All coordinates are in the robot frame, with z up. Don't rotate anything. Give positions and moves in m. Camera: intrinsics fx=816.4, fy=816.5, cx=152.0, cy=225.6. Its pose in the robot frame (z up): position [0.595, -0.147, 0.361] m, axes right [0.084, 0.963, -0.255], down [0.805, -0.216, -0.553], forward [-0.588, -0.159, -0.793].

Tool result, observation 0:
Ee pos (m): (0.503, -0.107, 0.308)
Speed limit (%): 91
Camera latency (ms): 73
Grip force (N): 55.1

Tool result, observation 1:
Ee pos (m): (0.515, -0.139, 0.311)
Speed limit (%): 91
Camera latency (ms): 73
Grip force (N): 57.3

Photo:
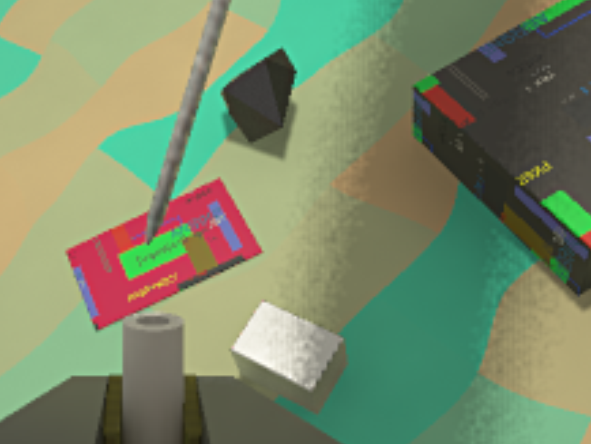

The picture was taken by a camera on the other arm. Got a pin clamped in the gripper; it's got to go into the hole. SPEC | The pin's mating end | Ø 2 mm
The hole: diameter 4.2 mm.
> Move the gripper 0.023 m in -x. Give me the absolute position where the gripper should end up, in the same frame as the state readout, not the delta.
(0.492, -0.139, 0.311)
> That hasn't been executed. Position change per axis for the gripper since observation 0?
(0.012, -0.032, 0.003)
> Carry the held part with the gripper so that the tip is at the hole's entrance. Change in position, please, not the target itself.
(0.005, -0.002, -0.009)
